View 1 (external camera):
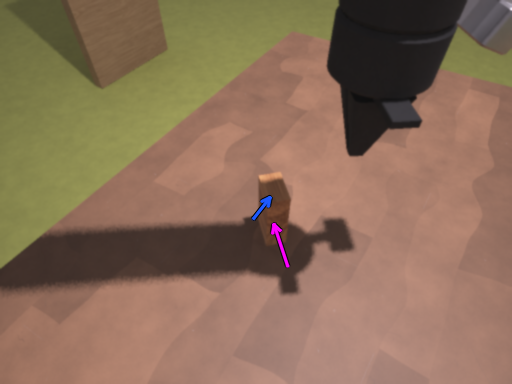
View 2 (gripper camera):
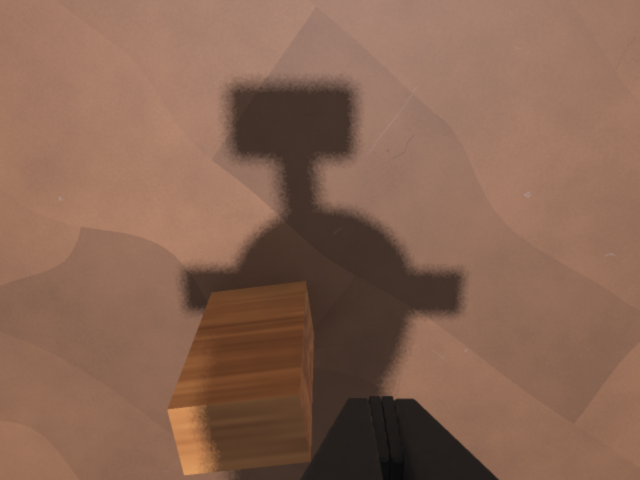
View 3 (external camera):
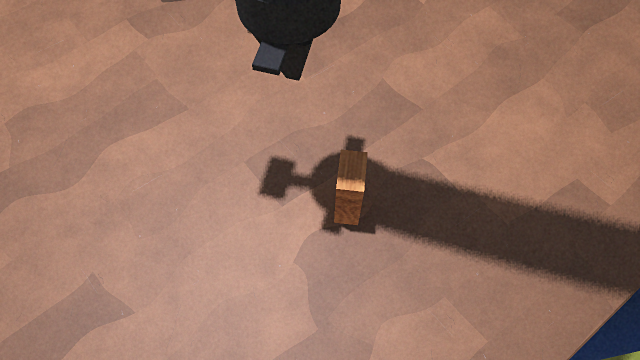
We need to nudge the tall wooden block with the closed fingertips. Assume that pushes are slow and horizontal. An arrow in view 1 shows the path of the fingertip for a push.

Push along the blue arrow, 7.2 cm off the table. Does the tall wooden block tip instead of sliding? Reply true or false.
true
